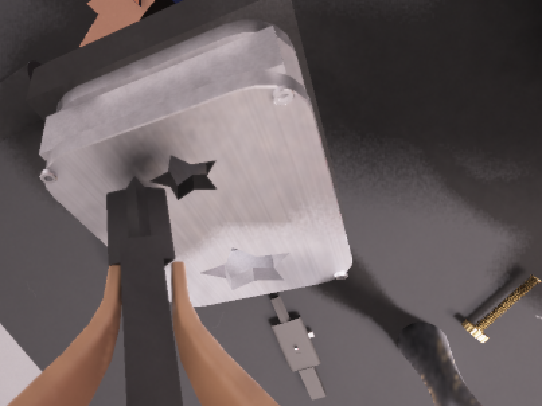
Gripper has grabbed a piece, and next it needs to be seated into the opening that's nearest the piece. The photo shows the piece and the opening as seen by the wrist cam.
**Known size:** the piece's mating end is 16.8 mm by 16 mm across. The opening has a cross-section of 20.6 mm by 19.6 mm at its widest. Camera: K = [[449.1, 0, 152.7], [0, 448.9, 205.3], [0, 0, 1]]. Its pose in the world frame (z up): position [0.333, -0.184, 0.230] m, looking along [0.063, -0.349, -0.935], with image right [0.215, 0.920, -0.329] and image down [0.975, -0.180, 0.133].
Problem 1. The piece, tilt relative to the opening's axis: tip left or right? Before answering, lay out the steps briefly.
Tip at (136, 196)
50 mm back along its center line: (151, 368)
If it were straight, that would be at (131, 374)
The difference has a component of 20.8 px right
At about 4.55 px/mm, that's 20.8 / 4.55 = 4.6 mm
Its back end leans asin(4.6 / 50) = 5° that way, so its tip points left
Answer: Left
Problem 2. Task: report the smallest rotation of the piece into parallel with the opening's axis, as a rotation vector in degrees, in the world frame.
[4, 2, -5]
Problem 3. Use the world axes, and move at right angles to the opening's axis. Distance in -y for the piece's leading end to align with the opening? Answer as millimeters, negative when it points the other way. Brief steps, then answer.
Move right ≈ 14.4 mm, along [0.20, 0.93, -0.31]
Move away from the camera ≈ -4.1 mm, along [0.63, -0.37, -0.68]
y: 14.4 × 0.93 + -4.1 × -0.37 = 14.9 mm
Answer: -14.9
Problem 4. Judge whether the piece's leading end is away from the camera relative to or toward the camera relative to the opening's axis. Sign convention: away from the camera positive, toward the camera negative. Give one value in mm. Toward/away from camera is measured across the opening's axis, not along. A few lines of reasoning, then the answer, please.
Tip at (136, 196), opening at (186, 178)
Gap along the axis ≈ 3.2 mm
Pushed straight in, it lands at (136, 187)
Its miss has a component of 9.0 px away from the camera
Scale that way ≈ 2.2 px/mm
Offset = 9.0 / 2.2 = 4.1 mm
Answer: +4.1
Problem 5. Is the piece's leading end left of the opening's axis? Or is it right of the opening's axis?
Left
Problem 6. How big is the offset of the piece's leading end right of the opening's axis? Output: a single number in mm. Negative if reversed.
-14.4
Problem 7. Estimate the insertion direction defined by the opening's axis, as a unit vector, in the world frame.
[-0.75, -0.06, -0.66]
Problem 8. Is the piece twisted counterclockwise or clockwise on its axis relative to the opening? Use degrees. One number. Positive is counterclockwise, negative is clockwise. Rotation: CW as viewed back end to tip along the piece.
-25
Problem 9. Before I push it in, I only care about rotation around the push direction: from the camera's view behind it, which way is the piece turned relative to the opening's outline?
Clockwise
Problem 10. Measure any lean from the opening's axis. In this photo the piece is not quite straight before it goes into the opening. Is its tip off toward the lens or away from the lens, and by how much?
Away from the lens, 4°
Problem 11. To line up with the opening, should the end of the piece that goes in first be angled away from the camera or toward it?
toward
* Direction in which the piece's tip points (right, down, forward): [-0.09, -0.76, 0.64]
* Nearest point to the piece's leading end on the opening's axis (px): (186, 186)
